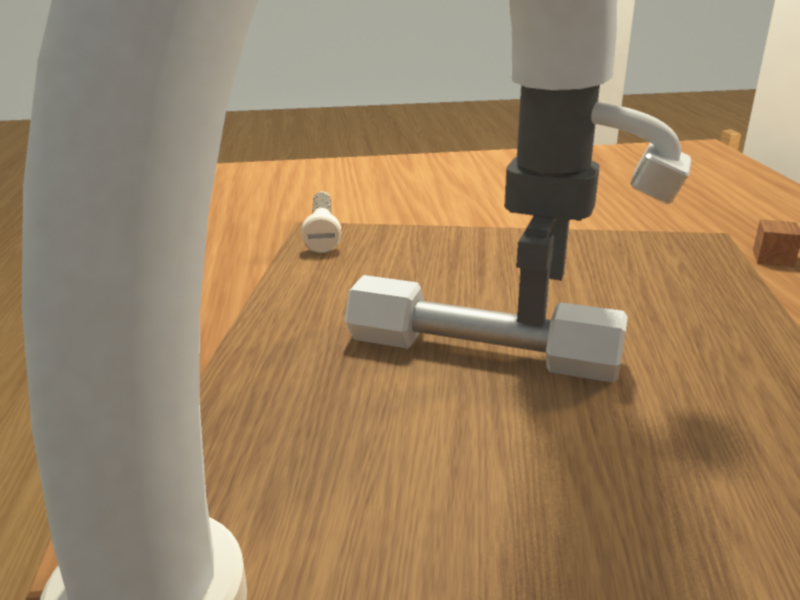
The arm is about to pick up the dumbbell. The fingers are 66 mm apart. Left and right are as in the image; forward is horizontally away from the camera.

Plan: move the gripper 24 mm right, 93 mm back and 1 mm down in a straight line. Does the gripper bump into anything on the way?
Yes.
